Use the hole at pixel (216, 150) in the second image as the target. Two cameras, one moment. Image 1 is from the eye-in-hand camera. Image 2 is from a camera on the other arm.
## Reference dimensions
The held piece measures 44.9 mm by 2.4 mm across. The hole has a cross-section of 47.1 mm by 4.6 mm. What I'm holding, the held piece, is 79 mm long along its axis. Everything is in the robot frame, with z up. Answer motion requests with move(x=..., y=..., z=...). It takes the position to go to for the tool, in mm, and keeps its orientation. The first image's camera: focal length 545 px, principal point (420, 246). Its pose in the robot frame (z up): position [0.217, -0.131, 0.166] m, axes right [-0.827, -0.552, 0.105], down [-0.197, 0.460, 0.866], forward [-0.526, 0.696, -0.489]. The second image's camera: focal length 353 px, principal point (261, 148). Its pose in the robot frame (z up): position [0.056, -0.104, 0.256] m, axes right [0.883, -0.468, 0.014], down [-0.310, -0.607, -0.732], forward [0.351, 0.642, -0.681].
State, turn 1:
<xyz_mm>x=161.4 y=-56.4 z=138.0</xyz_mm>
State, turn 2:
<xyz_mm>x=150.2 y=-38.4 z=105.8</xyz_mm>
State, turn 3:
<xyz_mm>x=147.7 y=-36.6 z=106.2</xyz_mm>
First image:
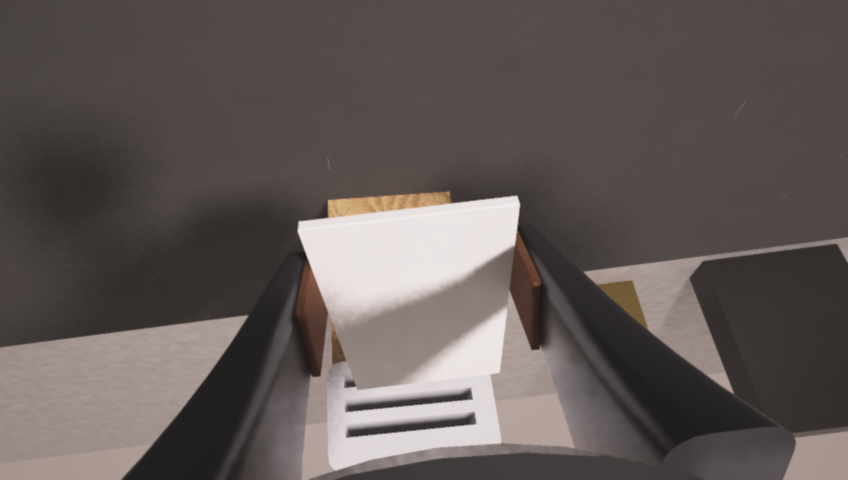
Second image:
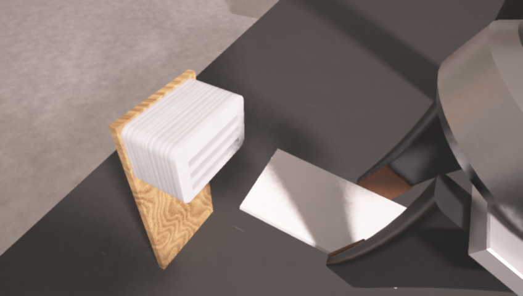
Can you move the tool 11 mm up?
move(x=147.7, y=-36.6, z=117.2)
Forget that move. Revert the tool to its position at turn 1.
move(x=161.4, y=-56.4, z=138.0)
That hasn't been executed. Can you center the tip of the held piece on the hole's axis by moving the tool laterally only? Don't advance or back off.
move(x=152.5, y=-33.6, z=104.4)
